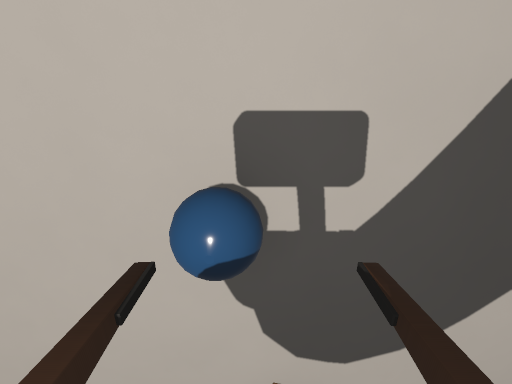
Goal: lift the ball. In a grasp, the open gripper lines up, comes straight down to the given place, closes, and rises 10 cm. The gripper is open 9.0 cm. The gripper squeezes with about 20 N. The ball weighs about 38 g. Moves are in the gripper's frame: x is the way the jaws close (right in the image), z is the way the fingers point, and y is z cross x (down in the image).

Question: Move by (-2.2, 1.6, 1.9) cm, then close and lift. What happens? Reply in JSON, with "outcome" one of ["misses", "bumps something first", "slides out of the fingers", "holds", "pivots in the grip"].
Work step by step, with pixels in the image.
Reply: Open fingertips: (134, 267) and (298, 267)
Their height above the table: 3.1 cm
Way in: clear.
The fingers overlap it by 1.3 cm from their tips.
They meet a corner or a slope.
That's too steep for friction to hold.
Answer: {"outcome": "slides out of the fingers"}

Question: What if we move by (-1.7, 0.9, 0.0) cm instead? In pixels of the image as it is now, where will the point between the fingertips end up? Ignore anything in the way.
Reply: (219, 282)

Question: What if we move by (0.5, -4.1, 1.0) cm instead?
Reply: (267, 171)
